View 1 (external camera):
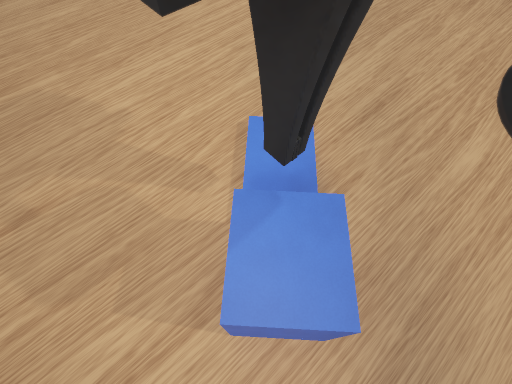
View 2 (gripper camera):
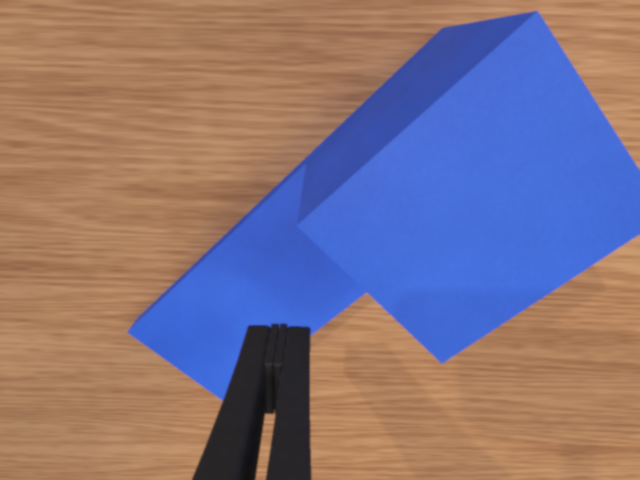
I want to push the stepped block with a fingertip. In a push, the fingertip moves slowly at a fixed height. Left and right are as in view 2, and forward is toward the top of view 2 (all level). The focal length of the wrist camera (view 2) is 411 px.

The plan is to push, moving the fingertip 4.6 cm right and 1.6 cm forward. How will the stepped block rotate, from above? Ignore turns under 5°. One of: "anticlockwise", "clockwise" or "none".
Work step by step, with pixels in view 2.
The push goes from [279, 346] to [446, 298].
In view 2, it goes mostly right.
The center of mass is at [393, 209]. Projected to the push's height, it's at [407, 242].
The push's line passes below the center of mass.
Pushing right, below the center of mass, turns it counterclockwise.
Answer: anticlockwise
